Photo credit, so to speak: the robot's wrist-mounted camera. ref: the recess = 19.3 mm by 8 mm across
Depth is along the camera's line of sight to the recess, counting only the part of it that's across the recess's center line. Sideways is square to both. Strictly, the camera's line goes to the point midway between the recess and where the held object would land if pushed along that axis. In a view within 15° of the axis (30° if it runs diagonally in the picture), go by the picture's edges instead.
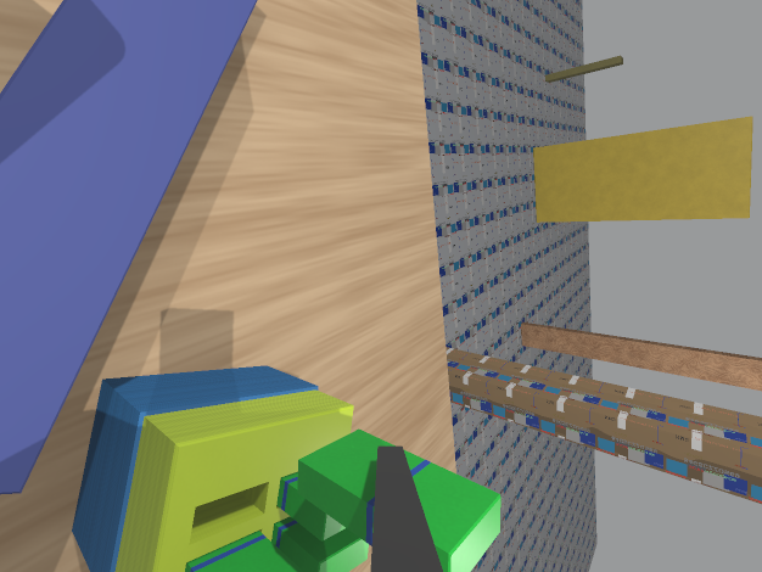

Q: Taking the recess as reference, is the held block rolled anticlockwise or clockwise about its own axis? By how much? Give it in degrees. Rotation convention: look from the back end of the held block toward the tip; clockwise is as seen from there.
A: 9° anticlockwise
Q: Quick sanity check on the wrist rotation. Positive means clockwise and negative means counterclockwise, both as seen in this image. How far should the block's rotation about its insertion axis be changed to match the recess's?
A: 9°
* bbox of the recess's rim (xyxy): [189, 481, 269, 545]
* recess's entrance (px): (232, 510)
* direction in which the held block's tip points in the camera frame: [-0.76, -0.01, 0.65]
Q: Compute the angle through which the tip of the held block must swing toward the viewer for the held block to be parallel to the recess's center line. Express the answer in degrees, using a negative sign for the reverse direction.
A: 0
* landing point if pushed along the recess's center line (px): (274, 426)
